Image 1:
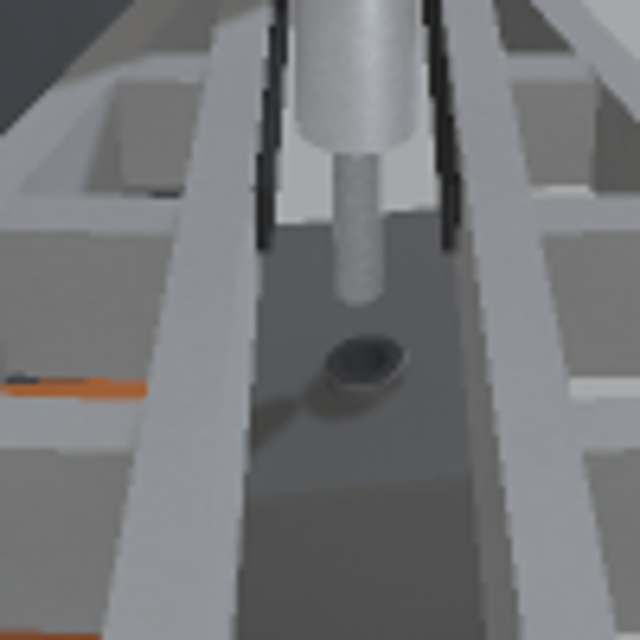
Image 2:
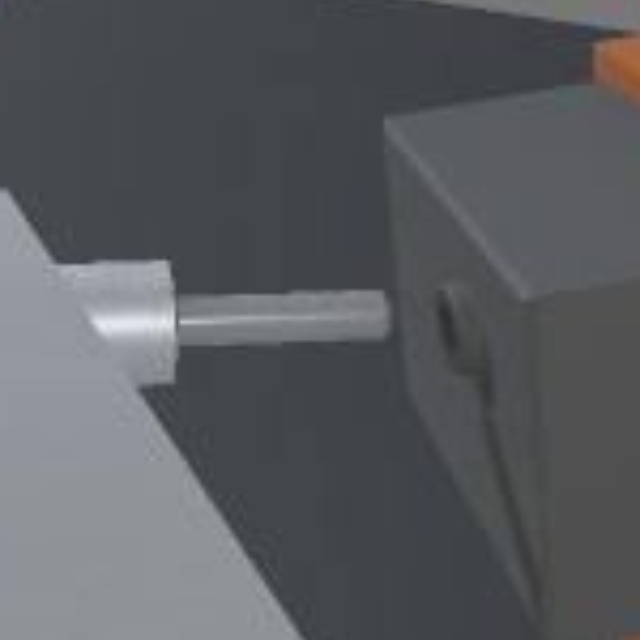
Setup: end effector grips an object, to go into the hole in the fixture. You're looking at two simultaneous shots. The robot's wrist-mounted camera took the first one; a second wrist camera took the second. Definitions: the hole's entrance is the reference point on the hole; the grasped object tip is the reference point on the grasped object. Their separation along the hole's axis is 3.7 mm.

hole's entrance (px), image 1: (364, 359)
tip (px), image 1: (357, 295)
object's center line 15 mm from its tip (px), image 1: (357, 153)
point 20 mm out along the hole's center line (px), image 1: (329, 171)
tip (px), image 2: (387, 313)
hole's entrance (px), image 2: (448, 330)
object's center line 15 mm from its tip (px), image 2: (205, 320)
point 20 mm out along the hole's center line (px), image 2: (198, 370)
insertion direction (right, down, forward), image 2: [0.99, -0.17, -0.05]
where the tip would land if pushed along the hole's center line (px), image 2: (432, 306)
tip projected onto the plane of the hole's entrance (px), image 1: (363, 327)
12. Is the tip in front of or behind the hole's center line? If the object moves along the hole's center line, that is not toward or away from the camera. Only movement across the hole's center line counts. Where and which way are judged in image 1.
behind
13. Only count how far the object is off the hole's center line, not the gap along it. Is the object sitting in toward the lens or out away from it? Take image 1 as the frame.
out
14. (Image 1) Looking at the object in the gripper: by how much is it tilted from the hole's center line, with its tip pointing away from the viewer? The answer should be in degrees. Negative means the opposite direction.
1
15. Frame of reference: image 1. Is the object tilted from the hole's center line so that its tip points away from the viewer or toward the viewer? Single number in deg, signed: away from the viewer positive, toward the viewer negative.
1
